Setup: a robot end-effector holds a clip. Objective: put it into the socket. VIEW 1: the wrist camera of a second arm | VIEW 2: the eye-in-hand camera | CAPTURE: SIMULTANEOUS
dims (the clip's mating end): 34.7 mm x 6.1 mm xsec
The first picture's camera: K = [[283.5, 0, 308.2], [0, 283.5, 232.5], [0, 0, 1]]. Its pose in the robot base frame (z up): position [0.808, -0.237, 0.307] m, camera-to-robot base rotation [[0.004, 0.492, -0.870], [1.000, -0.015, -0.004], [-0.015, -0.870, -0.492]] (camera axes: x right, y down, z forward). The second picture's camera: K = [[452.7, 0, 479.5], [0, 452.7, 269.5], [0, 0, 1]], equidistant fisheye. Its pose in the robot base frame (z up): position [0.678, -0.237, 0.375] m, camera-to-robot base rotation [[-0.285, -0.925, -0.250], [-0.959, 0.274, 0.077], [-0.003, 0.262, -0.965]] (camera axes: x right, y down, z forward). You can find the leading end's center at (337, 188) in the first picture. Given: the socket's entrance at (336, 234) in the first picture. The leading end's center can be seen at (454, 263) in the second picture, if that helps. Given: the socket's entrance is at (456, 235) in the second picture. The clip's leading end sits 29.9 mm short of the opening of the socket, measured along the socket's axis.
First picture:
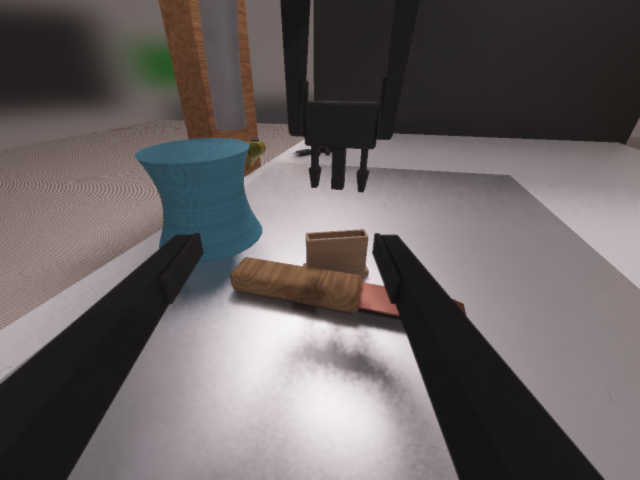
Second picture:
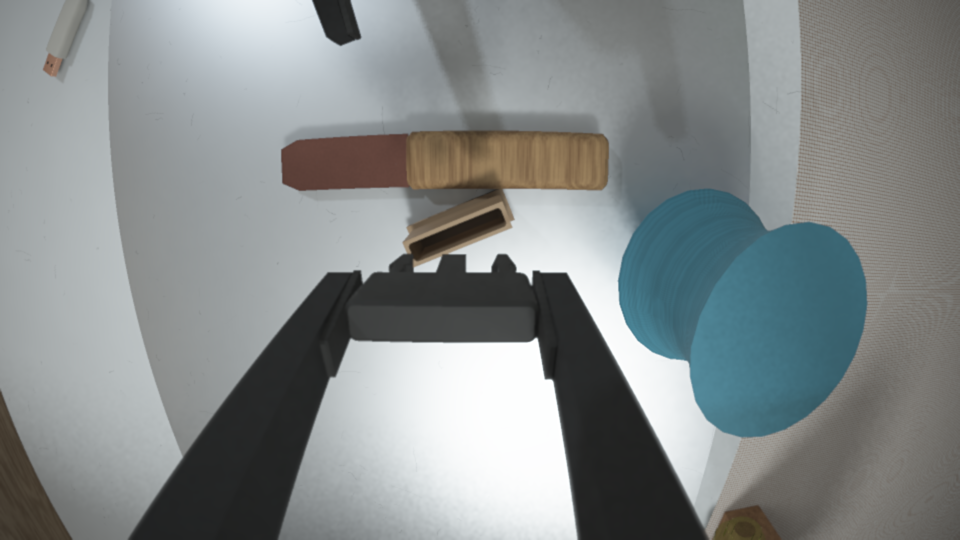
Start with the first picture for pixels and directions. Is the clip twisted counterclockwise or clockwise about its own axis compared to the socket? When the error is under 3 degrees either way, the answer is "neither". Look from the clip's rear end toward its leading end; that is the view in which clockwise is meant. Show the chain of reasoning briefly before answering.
Across its leading end, its midline runs from (312, 185) to (364, 190)
Matched to the socket, that would run from (311, 189) to (363, 187)
So it's rolled about 22° clockwise
Answer: Clockwise
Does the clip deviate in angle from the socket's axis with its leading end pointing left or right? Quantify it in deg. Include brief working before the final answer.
Leading end at (337, 188)
30 mm back along its center line: (340, 135)
If it were straight, that would be at (339, 135)
The difference has a component of 0.3 px right
At about 1.86 px/mm, that's 0.3 / 1.86 = 0.2 mm
Its rear end leans asin(0.2 / 30) = 0° that way
Answer: 0 degrees
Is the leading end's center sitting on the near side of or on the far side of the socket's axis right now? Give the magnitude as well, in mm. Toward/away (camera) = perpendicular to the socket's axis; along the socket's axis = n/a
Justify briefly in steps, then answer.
Leading end at (337, 188), socket at (336, 234)
Gap along the axis ≈ 29.9 mm
Pushed straight in, it lands at (336, 232)
Its miss has a component of 2.3 px to the far side
Scale that way ≈ 0.77 px/mm
Offset = 2.3 / 0.77 = 3.0 mm
Answer: 3.0 mm to the far side
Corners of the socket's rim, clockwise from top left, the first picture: (307, 233), (362, 230), (365, 235), (309, 239)
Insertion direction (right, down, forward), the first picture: [0.01, 0.87, 0.49]
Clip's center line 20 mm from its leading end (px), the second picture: (449, 283)
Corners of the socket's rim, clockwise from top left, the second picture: (407, 244), (499, 206), (507, 225), (415, 262)
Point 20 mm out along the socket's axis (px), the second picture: (453, 247)
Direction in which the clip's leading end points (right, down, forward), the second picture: [0.01, -0.26, 0.96]
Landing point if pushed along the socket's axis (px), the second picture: (459, 242)
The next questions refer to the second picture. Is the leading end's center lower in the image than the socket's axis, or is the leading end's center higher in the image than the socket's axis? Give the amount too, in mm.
2.8 mm lower
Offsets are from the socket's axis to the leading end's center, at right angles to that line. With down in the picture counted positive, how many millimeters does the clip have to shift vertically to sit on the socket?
-2.8 mm
